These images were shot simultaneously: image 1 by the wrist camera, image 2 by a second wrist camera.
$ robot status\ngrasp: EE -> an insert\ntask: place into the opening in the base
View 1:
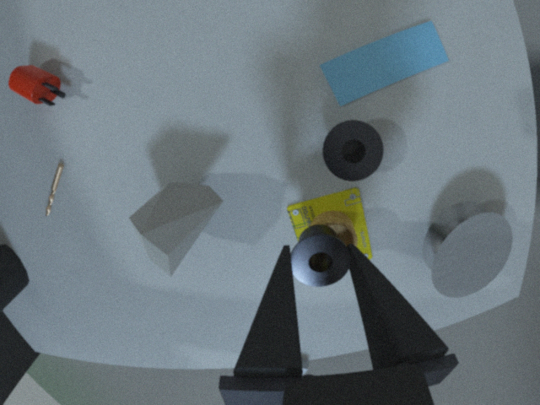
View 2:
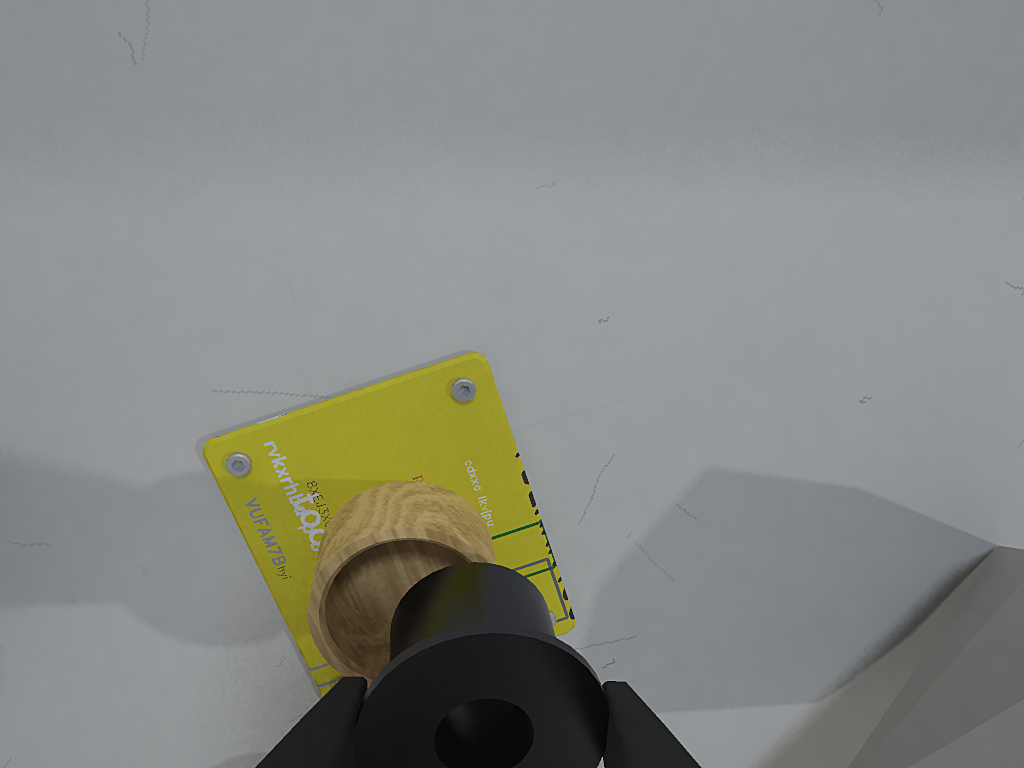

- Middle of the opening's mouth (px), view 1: [333, 243]
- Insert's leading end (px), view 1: [318, 242]
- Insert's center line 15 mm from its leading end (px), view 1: [319, 254]
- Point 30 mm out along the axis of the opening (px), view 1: [338, 269]
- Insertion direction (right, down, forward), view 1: [0.10, -0.39, 0.92]
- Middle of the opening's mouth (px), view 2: [406, 613]
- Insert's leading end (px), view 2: [471, 630]
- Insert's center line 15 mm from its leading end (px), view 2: [479, 694]
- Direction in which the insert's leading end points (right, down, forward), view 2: [-0.12, -0.37, 0.92]
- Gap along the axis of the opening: 2.9 mm
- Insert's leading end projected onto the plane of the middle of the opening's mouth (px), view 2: [470, 620]
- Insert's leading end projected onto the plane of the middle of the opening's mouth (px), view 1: [318, 240]
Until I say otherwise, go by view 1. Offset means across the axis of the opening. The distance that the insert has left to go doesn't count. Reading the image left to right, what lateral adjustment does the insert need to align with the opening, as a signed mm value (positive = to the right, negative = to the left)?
+10.0 mm
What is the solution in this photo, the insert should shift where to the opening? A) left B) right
B
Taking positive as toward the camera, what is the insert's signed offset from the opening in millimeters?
+4.1 mm
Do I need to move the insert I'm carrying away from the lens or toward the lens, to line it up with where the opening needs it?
I need to move it away from the lens.
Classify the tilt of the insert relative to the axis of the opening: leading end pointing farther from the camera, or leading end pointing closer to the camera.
Farther
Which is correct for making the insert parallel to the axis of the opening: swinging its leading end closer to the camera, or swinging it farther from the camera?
Closer
